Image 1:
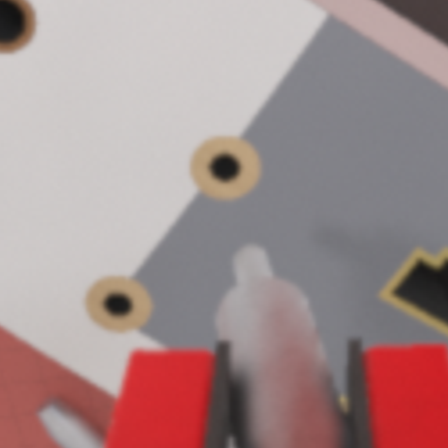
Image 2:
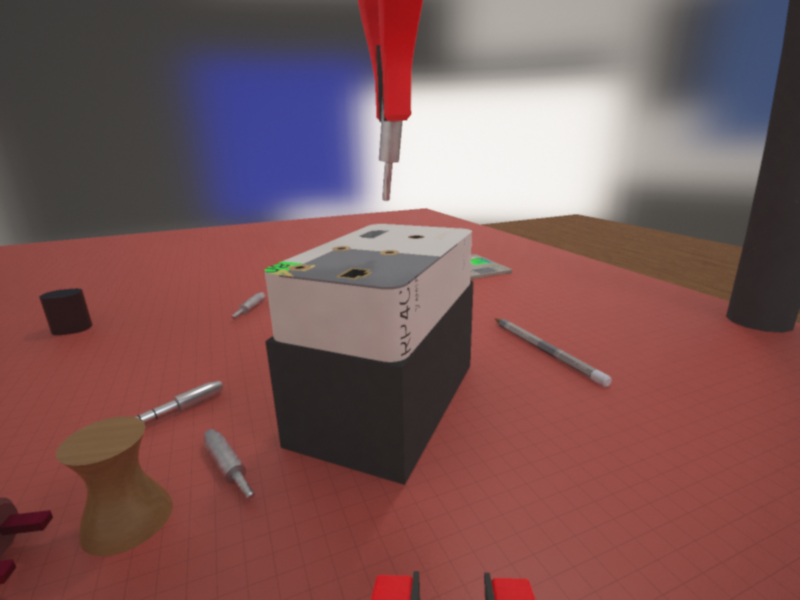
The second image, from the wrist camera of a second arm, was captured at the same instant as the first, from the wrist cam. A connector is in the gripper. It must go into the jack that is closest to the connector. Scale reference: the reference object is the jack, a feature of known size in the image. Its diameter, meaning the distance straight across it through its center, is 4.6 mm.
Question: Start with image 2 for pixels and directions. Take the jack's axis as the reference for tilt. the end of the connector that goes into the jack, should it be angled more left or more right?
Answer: right
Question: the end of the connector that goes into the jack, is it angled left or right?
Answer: left
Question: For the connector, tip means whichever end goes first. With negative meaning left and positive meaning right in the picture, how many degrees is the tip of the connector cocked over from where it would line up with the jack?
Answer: -6°
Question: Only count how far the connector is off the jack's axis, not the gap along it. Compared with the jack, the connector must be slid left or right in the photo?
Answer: Right
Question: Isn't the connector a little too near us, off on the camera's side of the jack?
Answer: Yes
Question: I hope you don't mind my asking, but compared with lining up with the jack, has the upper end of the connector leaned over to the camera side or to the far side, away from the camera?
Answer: Camera side
